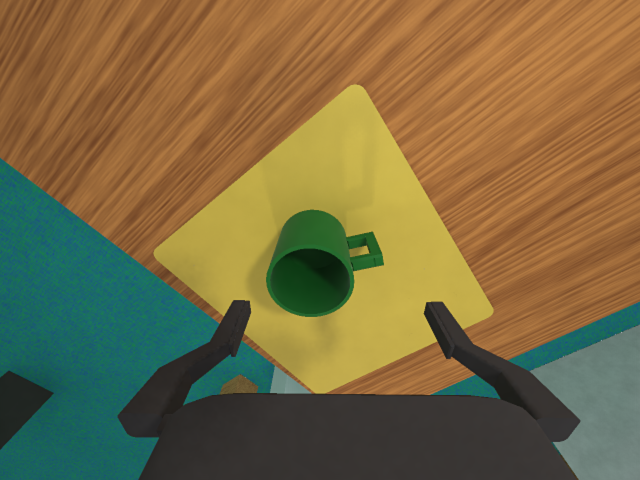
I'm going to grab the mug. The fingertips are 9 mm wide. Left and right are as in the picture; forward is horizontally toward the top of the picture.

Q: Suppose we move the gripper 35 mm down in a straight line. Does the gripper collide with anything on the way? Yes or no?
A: No
